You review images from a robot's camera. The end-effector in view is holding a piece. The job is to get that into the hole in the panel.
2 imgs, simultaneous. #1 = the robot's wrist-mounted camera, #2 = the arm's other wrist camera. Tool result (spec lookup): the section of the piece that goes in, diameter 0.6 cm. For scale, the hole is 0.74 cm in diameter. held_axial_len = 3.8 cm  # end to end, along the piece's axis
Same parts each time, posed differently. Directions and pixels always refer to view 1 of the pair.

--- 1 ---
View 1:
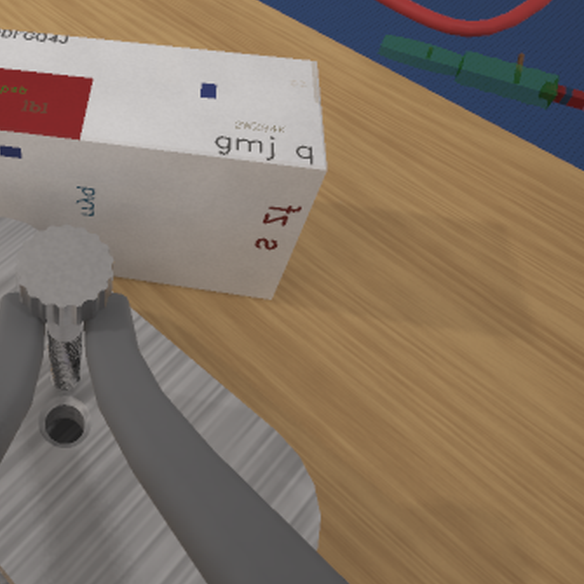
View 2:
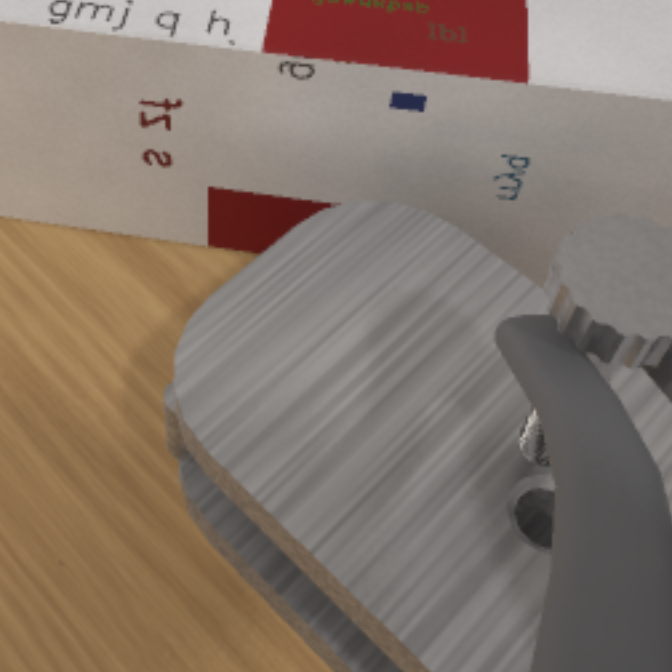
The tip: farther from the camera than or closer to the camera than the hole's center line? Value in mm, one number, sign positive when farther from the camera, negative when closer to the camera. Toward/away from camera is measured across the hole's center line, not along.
7

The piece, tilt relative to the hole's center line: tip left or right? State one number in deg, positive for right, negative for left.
0
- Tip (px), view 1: (65, 375)

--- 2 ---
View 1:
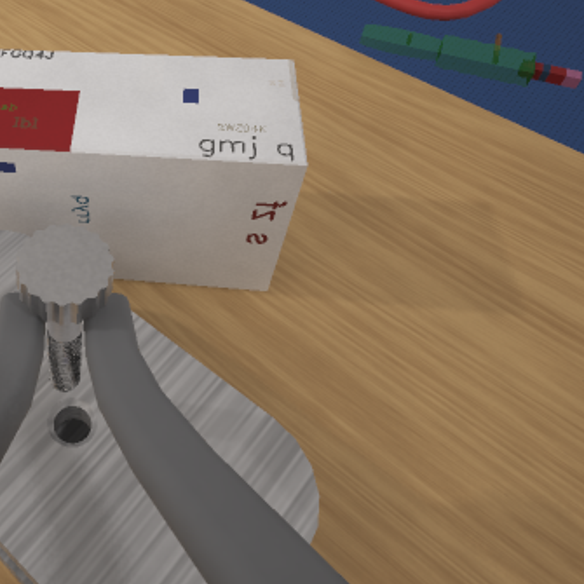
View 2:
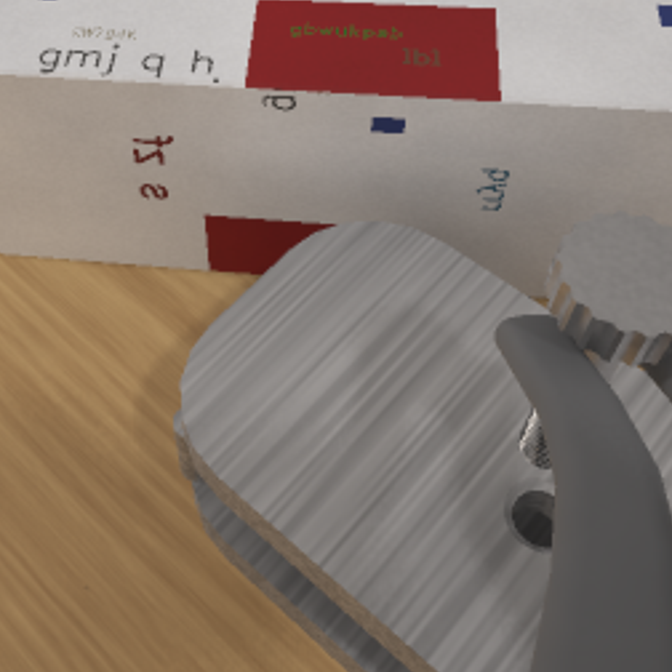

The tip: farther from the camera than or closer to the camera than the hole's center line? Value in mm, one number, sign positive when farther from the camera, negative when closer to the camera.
5

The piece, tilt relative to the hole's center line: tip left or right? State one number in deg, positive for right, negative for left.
-3
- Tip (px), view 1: (64, 377)

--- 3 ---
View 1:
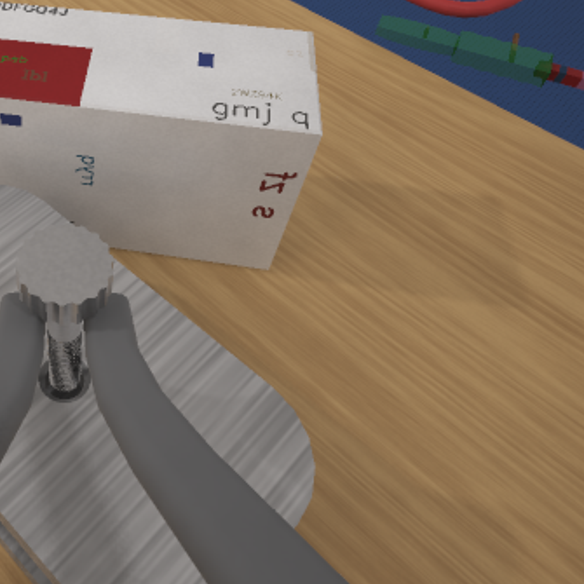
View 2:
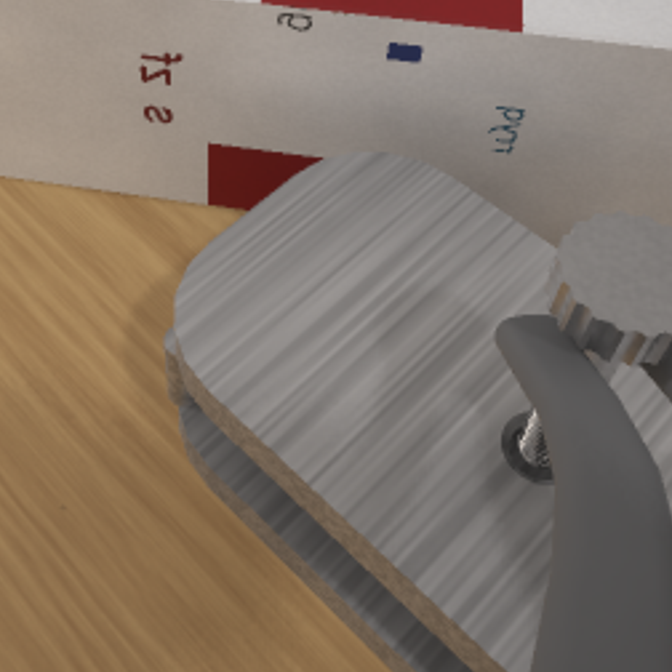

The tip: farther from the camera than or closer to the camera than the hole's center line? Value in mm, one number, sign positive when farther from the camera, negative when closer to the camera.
0

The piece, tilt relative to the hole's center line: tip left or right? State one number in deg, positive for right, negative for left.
0
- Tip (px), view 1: (64, 377)

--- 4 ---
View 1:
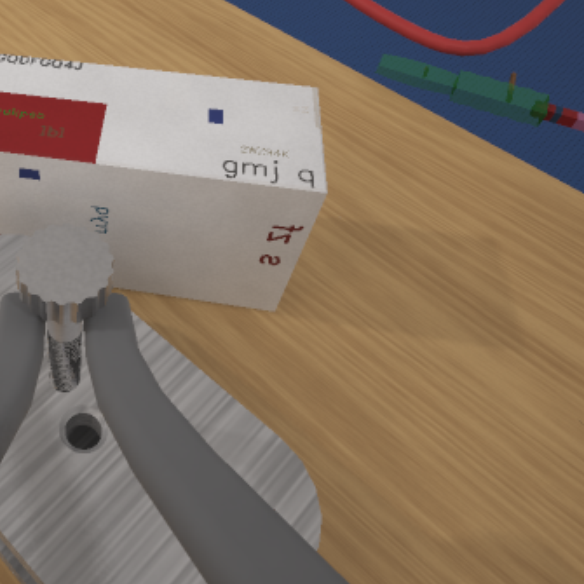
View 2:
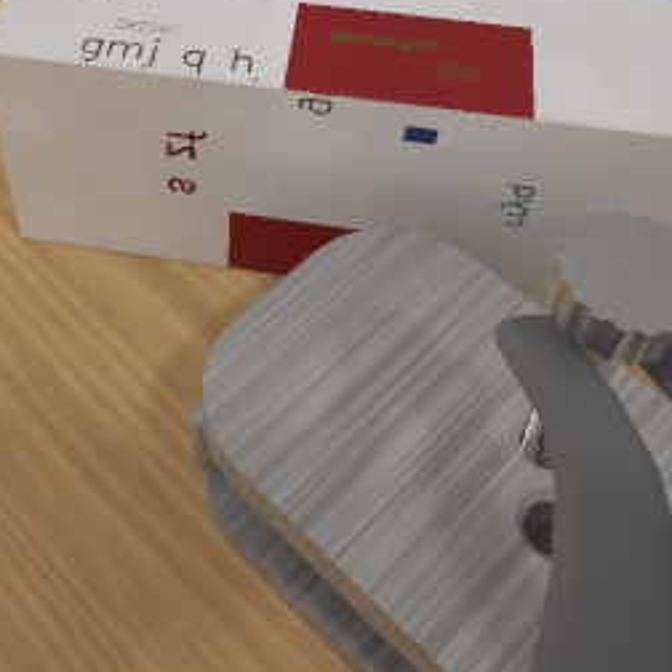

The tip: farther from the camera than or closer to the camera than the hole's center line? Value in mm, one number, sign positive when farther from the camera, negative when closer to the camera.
4

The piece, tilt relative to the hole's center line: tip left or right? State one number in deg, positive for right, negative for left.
0
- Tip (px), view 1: (64, 378)

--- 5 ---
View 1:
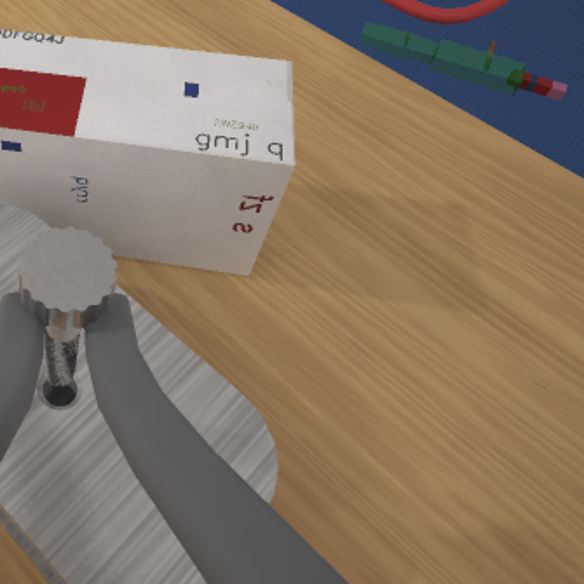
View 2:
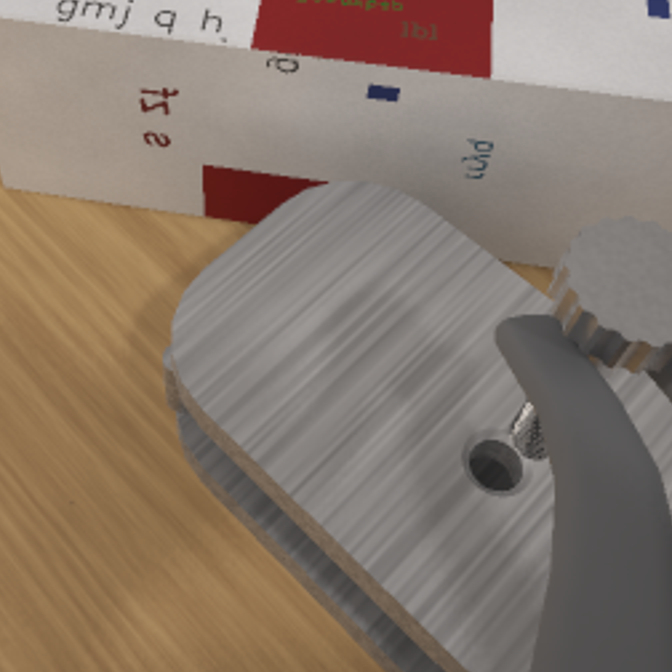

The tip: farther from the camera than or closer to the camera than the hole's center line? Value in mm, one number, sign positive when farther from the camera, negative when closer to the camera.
-4

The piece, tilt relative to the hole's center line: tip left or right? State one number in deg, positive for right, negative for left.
-2
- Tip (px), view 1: (59, 371)

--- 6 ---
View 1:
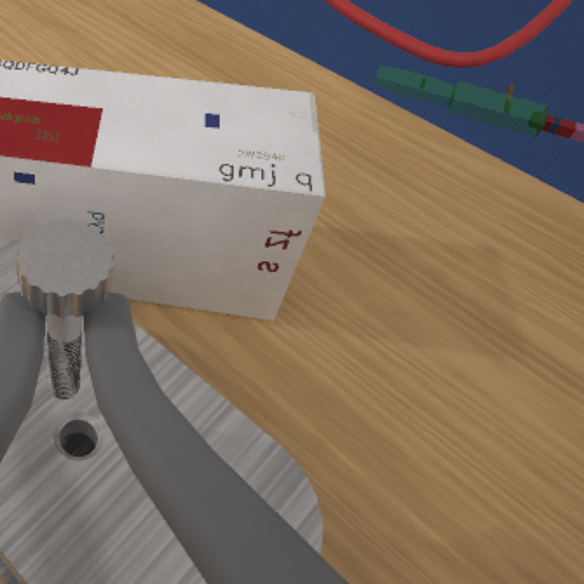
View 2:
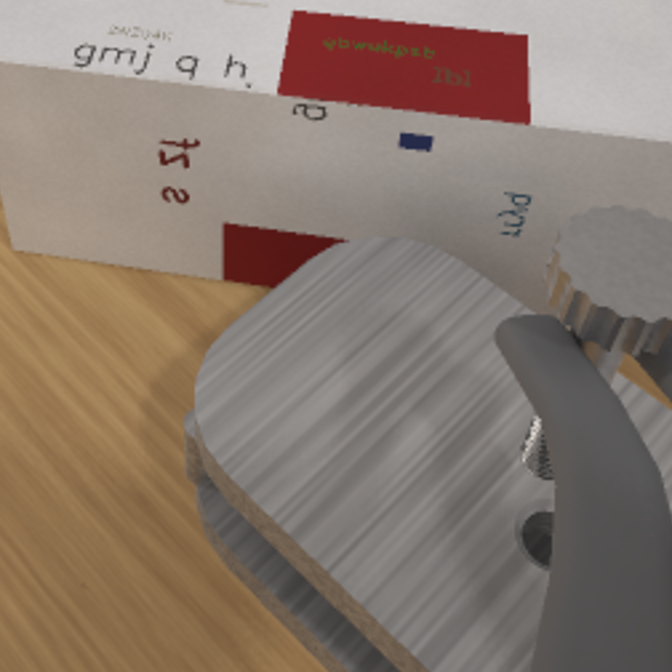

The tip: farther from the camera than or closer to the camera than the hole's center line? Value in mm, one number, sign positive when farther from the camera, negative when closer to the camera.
4

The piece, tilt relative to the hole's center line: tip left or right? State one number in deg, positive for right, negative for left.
0
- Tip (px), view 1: (64, 385)
